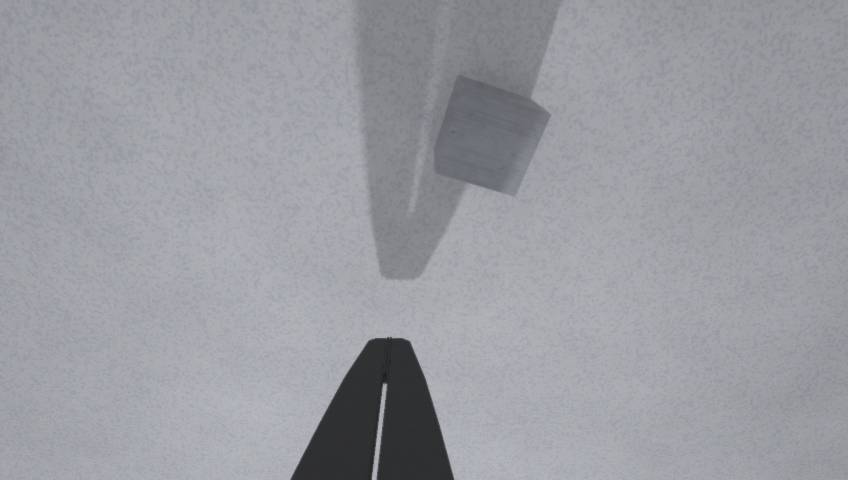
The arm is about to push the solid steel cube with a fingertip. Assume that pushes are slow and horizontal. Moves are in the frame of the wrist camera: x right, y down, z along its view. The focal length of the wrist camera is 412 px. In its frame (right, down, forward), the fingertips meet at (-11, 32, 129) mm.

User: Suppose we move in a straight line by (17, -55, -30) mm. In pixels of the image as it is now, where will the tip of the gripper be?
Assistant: (451, 144)

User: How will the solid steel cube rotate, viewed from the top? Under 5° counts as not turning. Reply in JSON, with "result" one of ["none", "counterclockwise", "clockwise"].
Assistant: {"result": "clockwise"}

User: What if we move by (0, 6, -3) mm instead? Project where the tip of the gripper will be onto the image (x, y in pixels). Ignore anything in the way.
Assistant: (388, 364)
